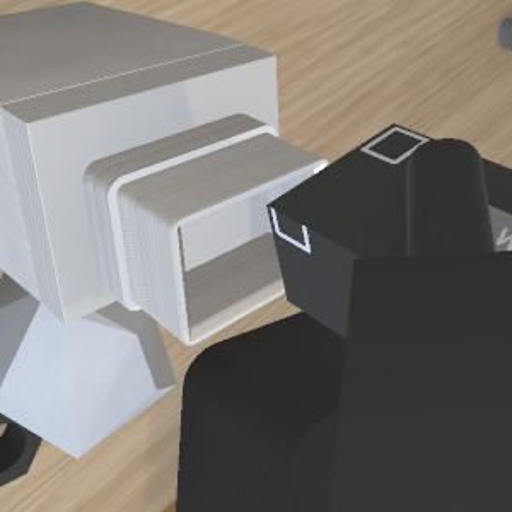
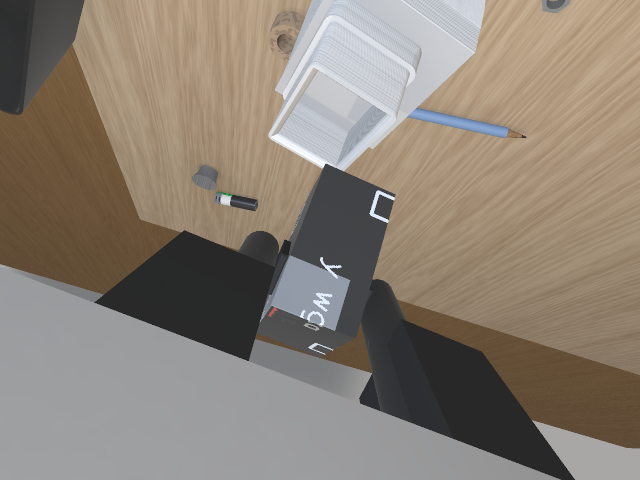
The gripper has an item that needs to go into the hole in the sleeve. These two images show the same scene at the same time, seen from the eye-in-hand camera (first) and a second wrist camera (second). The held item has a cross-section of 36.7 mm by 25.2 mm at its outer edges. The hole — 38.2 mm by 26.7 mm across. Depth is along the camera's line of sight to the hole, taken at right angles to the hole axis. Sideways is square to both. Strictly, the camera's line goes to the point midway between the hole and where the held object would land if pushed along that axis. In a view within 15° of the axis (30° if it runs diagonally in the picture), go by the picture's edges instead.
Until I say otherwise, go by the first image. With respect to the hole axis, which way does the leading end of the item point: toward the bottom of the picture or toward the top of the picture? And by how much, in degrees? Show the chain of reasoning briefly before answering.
Leading end at (341, 208)
10 mm back along its center line: (374, 226)
If it were straight, that would be at (374, 226)
The difference has a component of 0.0 px toward the top of the picture
At about 4.82 px/mm, that's 0.0 / 4.82 = 0.0 mm
Its rear end leans asin(0.0 / 10) = 0° that way
=> 0 degrees

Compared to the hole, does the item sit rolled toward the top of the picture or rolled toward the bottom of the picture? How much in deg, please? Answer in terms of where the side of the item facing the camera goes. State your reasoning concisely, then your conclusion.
Across its leading end, its midline runs from (276, 254) to (397, 169)
Matched to the hole, that would run from (274, 242) to (397, 180)
So it's rolled about 10° toward the bottom of the picture
=> 10 degrees down

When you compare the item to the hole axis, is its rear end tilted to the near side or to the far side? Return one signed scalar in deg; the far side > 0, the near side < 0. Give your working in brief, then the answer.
If it were straight, the item would be seen about 52° from end-on
It's seen about 52° from end-on
Its rear end leans 52 - 52 = 0°
=> 0
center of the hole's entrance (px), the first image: (260, 248)
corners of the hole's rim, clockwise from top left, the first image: (186, 231), (319, 172), (320, 262), (196, 331)
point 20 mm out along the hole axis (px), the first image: (317, 283)
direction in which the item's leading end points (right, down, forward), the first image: [-0.75, -0.30, 0.58]
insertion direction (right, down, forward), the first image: [-0.75, -0.30, 0.58]
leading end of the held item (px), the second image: (343, 204)
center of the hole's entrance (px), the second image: (326, 128)
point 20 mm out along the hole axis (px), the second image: (309, 170)
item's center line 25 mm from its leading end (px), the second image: (322, 264)
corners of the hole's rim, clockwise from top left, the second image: (316, 74), (385, 118), (334, 169), (276, 137)
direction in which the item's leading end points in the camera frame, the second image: [0.30, -0.84, 0.45]
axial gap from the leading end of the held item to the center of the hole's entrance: 21.6 mm
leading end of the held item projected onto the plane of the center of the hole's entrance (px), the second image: (358, 159)
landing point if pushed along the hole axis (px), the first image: (276, 175)

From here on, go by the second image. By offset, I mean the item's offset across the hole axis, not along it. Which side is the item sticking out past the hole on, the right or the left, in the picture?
right
